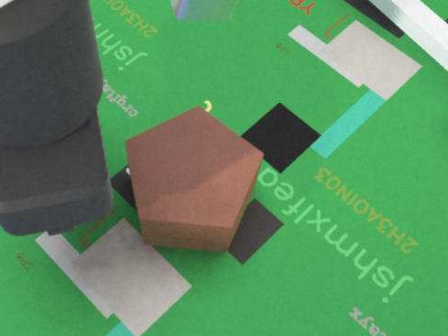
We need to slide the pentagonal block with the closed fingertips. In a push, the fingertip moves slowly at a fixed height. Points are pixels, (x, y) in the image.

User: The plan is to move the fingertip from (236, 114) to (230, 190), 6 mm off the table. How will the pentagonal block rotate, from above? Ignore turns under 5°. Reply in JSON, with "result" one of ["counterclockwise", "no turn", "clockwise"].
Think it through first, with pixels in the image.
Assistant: In the image, it goes mostly down.
The center of mass is at (191, 182). Projected to the push's height, it's at (190, 193).
The push's line passes right of the center of mass.
Pushing down, right of the center of mass, turns it clockwise.
Answer: {"result": "clockwise"}
